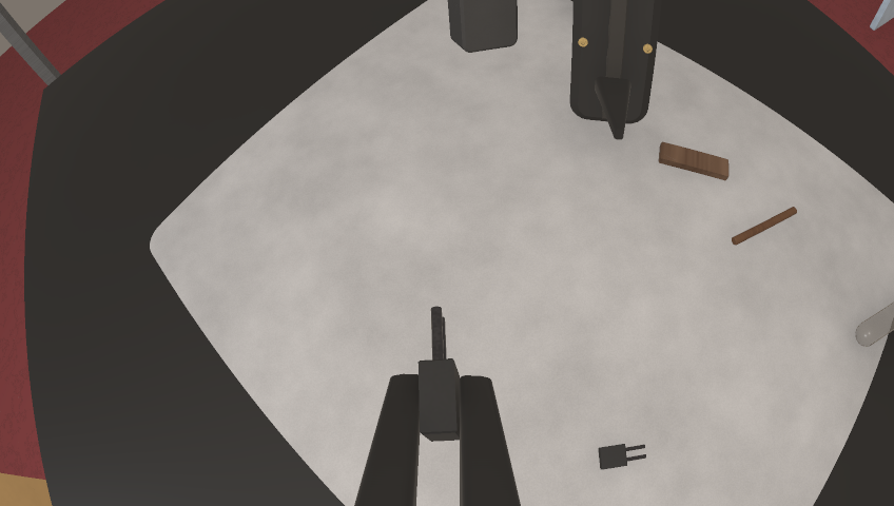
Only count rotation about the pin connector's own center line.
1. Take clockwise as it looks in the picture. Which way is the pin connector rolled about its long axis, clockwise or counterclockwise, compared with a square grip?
counterclockwise
